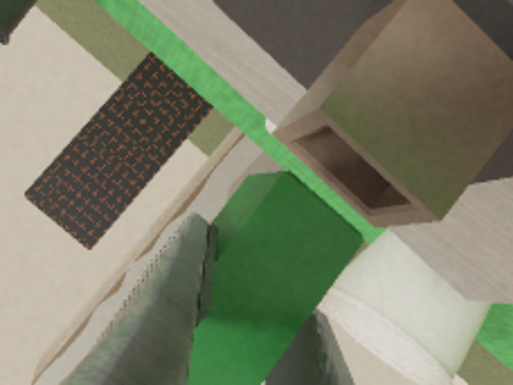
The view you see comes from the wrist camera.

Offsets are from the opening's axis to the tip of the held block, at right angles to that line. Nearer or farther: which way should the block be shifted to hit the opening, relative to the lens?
Farther
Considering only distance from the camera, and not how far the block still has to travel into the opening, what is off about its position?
It is too close to the camera
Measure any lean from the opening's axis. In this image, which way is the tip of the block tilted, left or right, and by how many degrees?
Left, 2.4 degrees
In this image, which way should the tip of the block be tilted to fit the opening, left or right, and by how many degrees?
Right, 2.4 degrees
